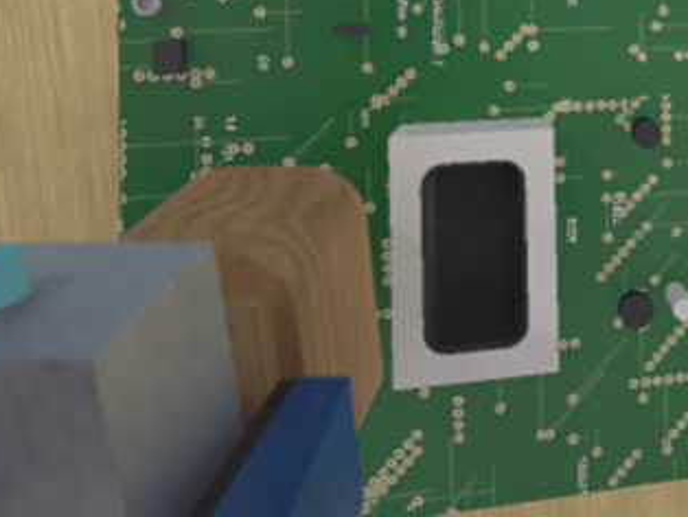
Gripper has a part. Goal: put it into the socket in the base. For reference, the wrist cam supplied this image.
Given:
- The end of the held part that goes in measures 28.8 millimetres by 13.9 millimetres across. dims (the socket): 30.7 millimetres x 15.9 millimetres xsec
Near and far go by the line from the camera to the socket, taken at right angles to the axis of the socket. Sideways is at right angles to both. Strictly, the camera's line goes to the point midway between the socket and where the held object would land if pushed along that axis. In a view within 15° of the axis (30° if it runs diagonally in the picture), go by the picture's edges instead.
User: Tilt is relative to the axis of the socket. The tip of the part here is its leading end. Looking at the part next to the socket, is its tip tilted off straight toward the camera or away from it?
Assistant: Its tip is tilted off toward the camera.
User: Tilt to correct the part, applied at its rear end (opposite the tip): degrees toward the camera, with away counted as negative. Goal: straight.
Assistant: 18.5°
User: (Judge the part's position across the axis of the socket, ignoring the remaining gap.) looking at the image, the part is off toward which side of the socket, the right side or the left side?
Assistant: the left side
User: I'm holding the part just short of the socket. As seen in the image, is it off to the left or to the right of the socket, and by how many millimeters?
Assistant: To the left, 23.3 mm
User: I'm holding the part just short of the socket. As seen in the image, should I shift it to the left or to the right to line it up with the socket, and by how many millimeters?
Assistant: To the right, 23.3 mm
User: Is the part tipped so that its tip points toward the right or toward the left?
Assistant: Its tip points toward the right.
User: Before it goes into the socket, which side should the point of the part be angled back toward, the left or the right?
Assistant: It should be angled back toward the left.
